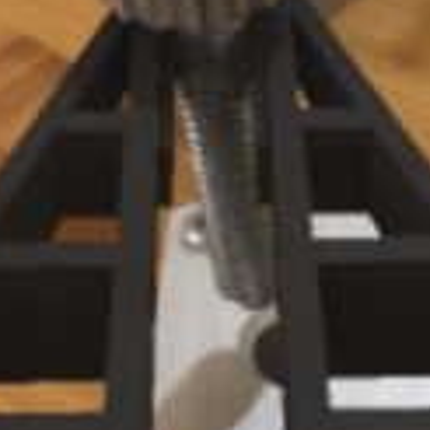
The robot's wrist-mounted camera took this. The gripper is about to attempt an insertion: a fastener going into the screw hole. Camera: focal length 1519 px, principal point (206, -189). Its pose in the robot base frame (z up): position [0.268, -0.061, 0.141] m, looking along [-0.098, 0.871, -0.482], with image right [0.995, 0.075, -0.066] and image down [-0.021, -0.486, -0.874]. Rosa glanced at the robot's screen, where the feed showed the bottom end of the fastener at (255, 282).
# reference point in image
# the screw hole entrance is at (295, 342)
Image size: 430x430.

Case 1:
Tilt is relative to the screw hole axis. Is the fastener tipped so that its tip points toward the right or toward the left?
Its tip points toward the right.
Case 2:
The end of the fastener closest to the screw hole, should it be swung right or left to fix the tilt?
It should be swung left.
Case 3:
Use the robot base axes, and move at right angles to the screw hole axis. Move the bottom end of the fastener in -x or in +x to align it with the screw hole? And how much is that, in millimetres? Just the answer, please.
+x, 4.6 mm
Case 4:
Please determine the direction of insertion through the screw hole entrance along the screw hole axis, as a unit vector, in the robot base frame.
[0.00, 0.00, -1.00]
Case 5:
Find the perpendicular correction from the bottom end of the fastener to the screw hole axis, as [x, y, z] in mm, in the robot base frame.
[4.6, -0.2, 0.0]
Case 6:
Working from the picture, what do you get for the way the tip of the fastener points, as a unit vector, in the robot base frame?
[0.07, 0.05, -1.00]
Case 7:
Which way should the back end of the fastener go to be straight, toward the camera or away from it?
Away from the camera, by 3°.
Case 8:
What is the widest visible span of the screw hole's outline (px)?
89 px
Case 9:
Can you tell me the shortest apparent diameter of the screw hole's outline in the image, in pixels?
70 px
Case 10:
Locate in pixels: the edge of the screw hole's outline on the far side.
(292, 308)
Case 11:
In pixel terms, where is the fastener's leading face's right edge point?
(293, 278)
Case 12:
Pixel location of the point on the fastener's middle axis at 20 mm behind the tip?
(235, 167)
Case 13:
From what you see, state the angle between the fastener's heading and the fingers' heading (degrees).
86 degrees
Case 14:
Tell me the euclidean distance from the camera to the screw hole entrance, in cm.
20.7 cm
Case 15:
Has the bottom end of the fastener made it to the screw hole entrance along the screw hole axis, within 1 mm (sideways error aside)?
no
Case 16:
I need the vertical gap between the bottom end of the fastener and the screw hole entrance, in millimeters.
10.4 mm
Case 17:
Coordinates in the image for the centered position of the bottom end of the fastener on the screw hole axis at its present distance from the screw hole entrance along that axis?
(292, 284)
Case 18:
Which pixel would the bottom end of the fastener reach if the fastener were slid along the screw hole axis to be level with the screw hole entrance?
(259, 340)
